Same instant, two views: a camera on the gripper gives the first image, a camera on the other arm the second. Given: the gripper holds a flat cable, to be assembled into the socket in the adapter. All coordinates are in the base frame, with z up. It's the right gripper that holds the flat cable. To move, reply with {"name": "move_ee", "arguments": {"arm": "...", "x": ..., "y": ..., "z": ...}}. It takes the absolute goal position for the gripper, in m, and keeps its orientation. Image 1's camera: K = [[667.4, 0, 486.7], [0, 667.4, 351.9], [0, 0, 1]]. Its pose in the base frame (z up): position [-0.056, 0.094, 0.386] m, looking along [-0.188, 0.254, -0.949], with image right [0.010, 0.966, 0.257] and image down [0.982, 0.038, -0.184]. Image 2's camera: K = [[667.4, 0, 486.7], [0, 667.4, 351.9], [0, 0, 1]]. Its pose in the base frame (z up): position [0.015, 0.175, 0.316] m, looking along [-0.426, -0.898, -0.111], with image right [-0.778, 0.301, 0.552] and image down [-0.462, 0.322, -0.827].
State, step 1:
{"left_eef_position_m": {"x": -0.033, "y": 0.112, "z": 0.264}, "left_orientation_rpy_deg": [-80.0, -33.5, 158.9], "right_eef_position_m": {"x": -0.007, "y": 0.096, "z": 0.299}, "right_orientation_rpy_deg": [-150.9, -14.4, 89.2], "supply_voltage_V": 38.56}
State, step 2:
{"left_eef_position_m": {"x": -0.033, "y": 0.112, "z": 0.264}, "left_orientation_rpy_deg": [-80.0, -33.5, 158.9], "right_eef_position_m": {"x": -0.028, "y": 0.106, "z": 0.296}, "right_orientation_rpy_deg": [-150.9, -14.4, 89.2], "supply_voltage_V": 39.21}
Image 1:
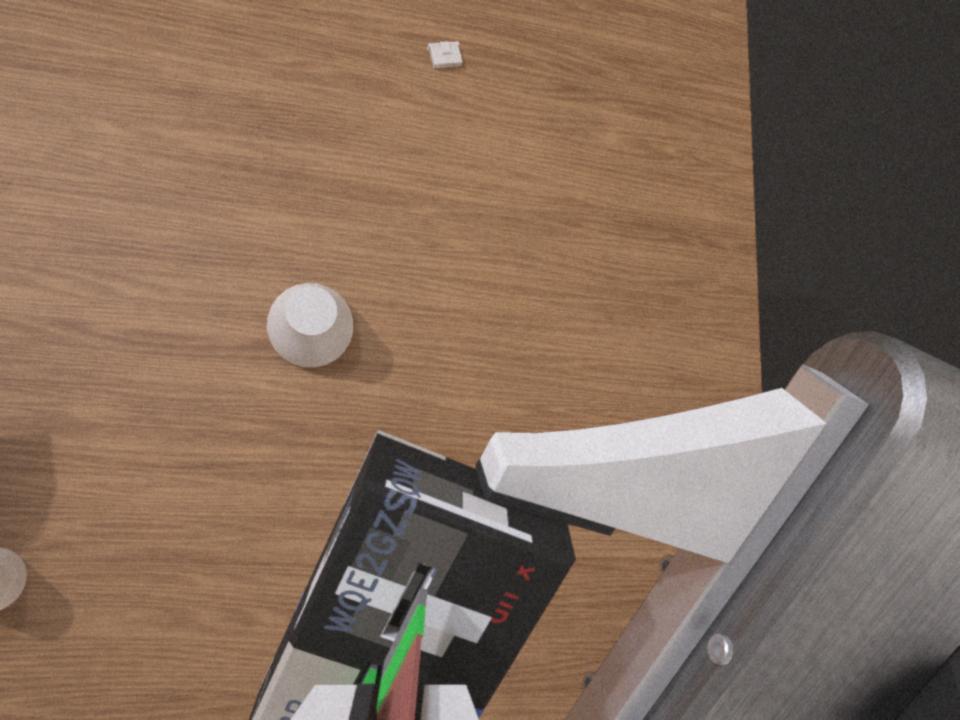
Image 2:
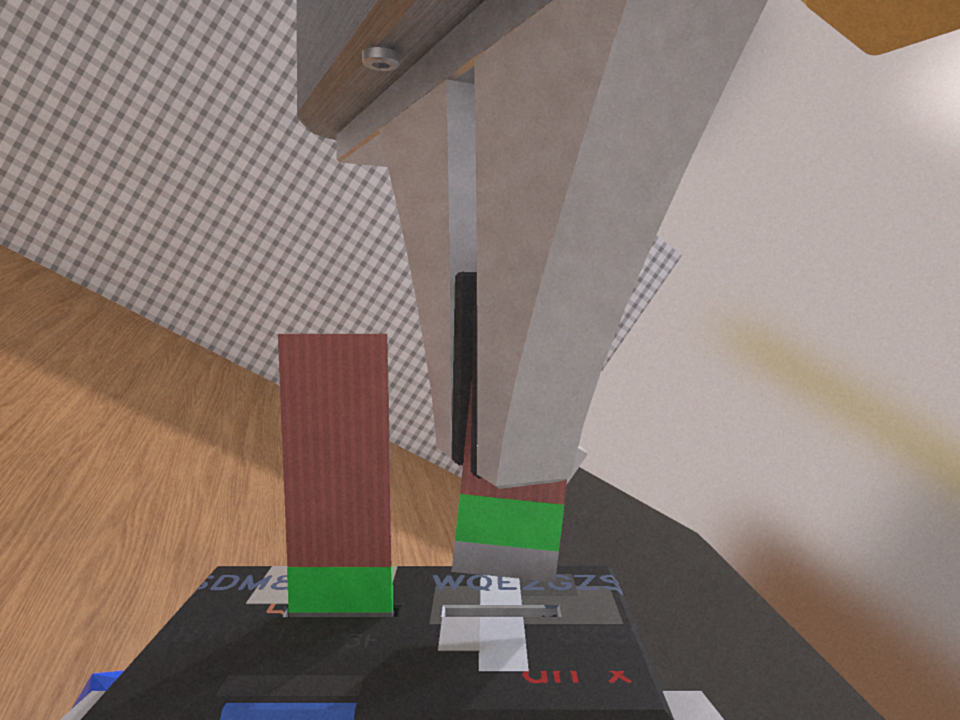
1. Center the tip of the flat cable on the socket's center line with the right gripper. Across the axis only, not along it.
{"name": "move_ee", "arguments": {"arm": "right", "x": -0.028, "y": 0.106, "z": 0.296}}
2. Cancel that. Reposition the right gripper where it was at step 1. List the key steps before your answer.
Now at {"x": -0.028, "y": 0.106, "z": 0.296}
Move by {"x": 0.021, "y": -0.010, "z": 0.003}
x: -0.028 + 0.021 = -0.007
y: 0.106 - 0.010 = 0.096
z: 0.296 + 0.003 = 0.299
Final answer: {"name": "move_ee", "arguments": {"arm": "right", "x": -0.007, "y": 0.096, "z": 0.299}}
